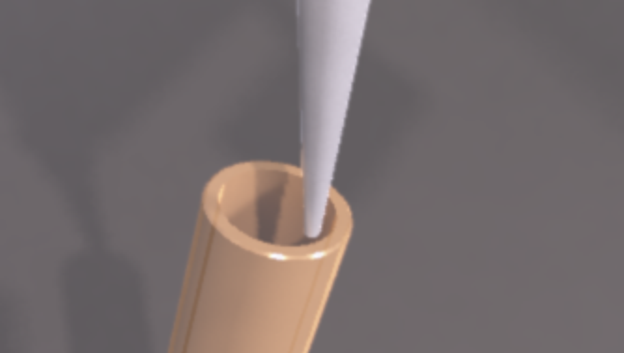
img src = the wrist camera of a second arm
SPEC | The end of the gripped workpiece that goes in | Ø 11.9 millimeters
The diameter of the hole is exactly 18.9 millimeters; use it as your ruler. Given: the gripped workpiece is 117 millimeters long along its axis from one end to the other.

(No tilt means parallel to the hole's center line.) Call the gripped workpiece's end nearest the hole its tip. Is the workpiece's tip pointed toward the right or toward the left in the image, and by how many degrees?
Toward the right, 10°
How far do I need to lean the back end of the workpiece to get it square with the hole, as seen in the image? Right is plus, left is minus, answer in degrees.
10°
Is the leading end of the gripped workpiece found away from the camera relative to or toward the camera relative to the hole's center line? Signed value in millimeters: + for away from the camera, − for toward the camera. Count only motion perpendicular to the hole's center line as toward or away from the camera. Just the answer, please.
-6
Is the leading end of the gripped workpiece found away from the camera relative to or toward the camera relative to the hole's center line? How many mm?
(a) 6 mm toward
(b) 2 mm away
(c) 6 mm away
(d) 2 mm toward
a
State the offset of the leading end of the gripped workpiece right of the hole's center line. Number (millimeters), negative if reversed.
6
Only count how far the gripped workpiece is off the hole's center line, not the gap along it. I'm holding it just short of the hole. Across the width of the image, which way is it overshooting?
To the right.
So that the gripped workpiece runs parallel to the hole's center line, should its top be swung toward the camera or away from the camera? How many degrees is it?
toward, 1°
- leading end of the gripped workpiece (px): (311, 232)
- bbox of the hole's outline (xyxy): [218, 169, 336, 246]
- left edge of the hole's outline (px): (220, 190)
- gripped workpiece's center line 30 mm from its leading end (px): (327, 53)
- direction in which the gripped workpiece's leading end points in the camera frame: [0.06, 0.74, 0.67]
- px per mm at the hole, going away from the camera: 3.9
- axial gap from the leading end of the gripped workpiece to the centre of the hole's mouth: 1 mm
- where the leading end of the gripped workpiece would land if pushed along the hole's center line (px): (309, 239)
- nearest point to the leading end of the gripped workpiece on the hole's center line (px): (279, 199)
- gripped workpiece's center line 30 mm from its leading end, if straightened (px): (367, 62)
